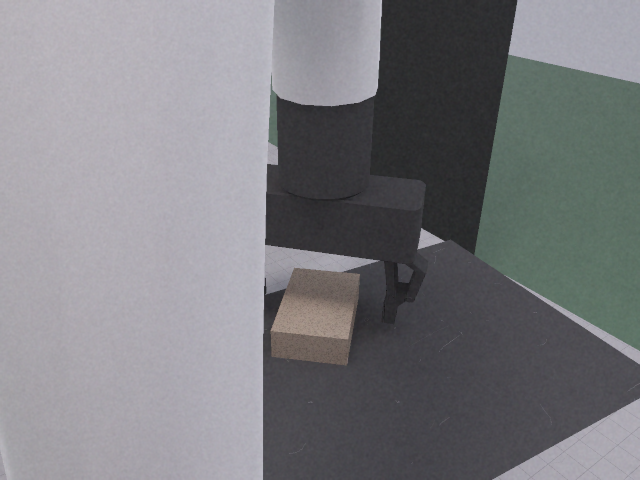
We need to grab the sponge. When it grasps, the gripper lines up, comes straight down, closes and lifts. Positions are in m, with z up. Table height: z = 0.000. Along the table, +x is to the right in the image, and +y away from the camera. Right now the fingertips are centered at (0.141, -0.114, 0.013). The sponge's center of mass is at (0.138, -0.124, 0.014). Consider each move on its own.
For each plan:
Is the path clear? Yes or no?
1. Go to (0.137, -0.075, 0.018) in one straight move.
Yes
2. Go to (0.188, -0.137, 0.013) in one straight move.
No
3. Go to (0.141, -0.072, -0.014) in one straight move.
No
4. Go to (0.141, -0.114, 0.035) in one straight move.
Yes
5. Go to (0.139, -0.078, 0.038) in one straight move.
Yes
